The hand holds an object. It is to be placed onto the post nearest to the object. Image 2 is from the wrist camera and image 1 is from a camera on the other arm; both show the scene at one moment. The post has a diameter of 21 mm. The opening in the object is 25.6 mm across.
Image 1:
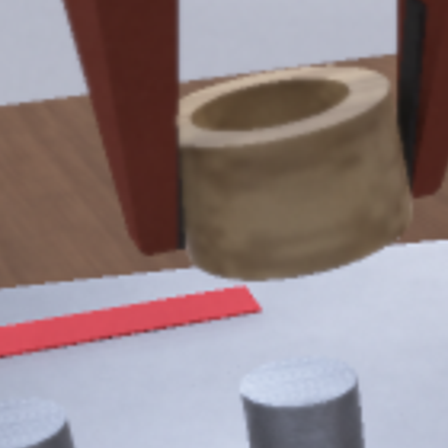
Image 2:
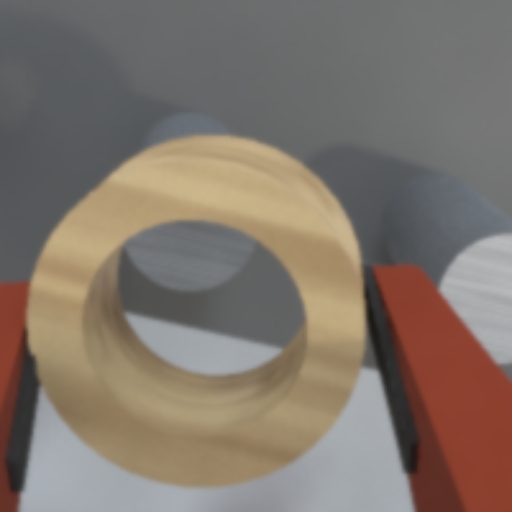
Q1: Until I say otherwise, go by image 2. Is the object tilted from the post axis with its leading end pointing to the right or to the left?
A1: right
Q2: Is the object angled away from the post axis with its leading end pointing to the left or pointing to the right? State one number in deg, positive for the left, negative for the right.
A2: -7.1
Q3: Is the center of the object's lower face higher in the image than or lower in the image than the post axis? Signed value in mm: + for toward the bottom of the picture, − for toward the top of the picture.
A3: 1.8
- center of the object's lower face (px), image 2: [214, 282]
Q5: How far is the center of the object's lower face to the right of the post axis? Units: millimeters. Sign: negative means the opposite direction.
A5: 3.2
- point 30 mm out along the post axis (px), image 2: [189, 273]
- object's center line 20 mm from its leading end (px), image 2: [195, 326]
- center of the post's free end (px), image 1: [299, 380]
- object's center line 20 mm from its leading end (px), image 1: [273, 114]
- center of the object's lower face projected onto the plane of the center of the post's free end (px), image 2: [211, 236]
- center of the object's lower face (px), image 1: [302, 231]
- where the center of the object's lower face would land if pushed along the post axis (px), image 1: [320, 379]
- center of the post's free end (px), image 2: [189, 224]
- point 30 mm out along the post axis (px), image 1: [277, 218]
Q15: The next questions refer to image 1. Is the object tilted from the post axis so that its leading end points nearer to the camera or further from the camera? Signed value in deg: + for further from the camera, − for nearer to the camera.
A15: 2.7
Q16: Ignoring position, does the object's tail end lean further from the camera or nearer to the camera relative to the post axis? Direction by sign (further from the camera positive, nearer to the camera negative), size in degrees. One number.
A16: -2.7
